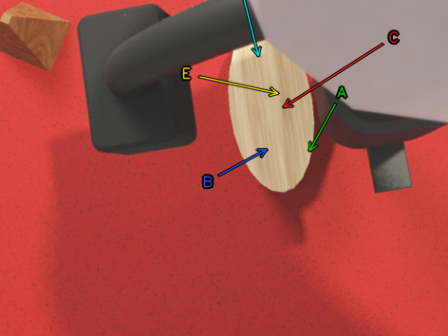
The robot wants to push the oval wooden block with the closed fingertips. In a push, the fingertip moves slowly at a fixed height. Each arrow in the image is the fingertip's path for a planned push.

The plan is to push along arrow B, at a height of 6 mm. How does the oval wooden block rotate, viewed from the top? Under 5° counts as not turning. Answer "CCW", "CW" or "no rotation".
CCW
